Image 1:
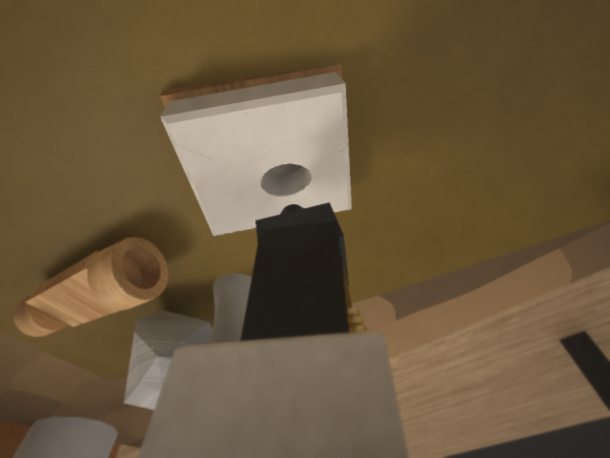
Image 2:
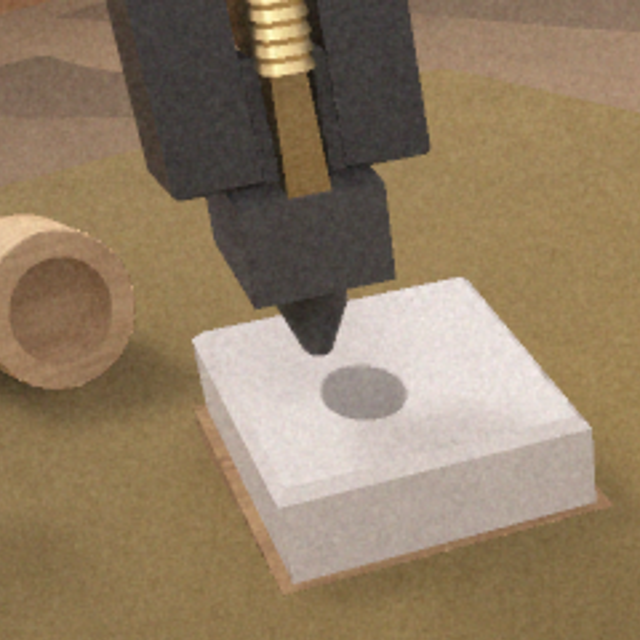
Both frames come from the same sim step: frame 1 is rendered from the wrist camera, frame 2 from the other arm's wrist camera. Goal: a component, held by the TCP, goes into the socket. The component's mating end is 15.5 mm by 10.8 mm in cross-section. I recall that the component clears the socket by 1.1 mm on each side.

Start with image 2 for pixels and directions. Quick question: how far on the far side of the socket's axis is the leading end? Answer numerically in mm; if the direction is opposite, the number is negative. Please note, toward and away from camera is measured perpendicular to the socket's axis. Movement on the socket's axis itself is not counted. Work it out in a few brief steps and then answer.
Image 2: leading end at (317, 345), socket at (363, 391)
Image 1: leading end at (291, 209), socket at (286, 180)
Let g be the gap along the axis, d the offset away from image 2's camera, and s the offset to the right in image 2
s ≈ -5.9 mm
In image 2 it looks 7.7 mm out along the axis: 0.87 g + 0.49 d + 0.01 s = 7.7
In image 1 it looks 0.2 mm across the axis (right is positive): -0.98 d + 0.18 s = 0.2
Solving: g = 9.6 mm, d = -1.3 mm
Answer: -1.3

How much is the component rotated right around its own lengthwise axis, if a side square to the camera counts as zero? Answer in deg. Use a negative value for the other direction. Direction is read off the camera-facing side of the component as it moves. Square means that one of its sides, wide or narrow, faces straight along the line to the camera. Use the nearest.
13

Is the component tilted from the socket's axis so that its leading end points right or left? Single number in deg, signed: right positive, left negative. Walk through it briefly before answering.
Leading end at (317, 345)
50 mm back along its center line: (265, 13)
If it were straight, that would be at (258, 7)
The difference has a component of 5.7 px right
At about 7.72 px/mm, that's 5.7 / 7.72 = 0.7 mm
Its rear end leans asin(0.7 / 50) = 1° that way, so its leading end points left
Answer: -1

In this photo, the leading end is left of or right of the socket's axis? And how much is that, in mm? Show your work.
Leading end at (317, 345), socket at (363, 391)
Gap along the axis ≈ 9.5 mm
Pushed straight in, it lands at (326, 400)
Its miss has a component of 37.9 px left
Scale that way ≈ 6.47 px/mm
Offset = 37.9 / 6.47 = 5.9 mm
Answer: Left, 5.9 mm

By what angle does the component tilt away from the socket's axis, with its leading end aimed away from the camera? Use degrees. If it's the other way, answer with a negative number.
3

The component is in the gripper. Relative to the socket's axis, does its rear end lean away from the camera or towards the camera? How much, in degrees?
Towards, 3°

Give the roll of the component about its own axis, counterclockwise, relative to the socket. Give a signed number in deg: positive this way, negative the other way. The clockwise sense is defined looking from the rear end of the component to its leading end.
1

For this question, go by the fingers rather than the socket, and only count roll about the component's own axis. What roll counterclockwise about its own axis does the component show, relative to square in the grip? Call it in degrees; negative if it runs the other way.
0
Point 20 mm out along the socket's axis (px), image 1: (292, 215)
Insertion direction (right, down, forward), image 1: [-0.15, -0.62, 0.77]
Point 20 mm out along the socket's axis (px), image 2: (345, 274)
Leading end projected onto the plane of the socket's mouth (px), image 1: (288, 194)

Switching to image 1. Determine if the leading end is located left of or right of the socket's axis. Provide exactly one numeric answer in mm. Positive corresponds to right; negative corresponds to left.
0.2

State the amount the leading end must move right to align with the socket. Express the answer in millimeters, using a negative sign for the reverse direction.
-0.2
